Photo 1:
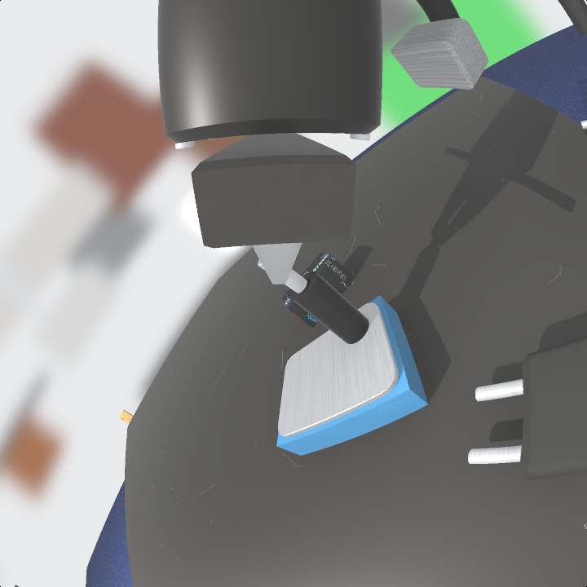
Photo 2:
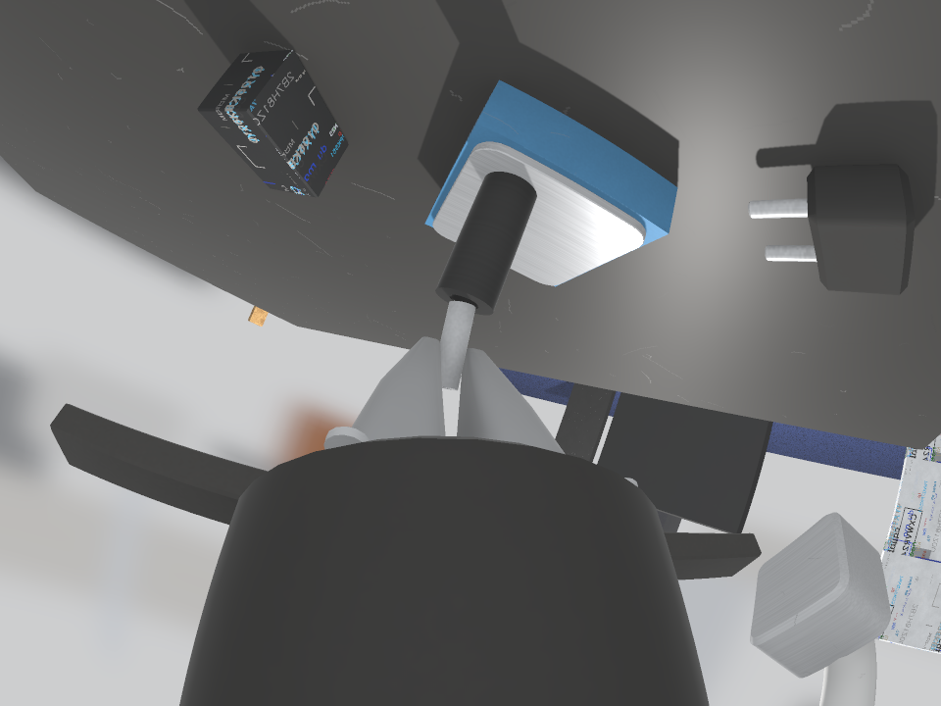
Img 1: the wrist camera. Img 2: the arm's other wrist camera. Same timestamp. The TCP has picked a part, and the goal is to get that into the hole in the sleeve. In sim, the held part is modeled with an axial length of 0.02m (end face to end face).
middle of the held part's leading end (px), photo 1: [301, 286]
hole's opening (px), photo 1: [304, 285]
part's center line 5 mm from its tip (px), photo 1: [292, 279]
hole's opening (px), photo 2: [464, 301]
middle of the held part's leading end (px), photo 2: [462, 305]
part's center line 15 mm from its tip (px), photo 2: [448, 367]
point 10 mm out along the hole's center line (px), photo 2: [448, 341]
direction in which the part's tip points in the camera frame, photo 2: [0.21, -0.97, 0.14]
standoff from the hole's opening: 1 mm
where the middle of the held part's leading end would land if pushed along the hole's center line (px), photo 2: [463, 302]
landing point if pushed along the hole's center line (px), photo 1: [302, 287]
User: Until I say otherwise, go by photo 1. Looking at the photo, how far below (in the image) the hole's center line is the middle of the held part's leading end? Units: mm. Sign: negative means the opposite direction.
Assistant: 1
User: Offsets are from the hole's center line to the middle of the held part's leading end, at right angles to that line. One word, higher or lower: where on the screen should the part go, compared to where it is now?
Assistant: higher
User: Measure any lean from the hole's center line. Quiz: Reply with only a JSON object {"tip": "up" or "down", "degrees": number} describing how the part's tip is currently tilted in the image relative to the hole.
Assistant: {"tip": "up", "degrees": 4}
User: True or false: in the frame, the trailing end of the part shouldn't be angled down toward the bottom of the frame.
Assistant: True
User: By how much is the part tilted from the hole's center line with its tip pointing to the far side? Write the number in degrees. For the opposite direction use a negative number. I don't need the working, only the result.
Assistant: 8
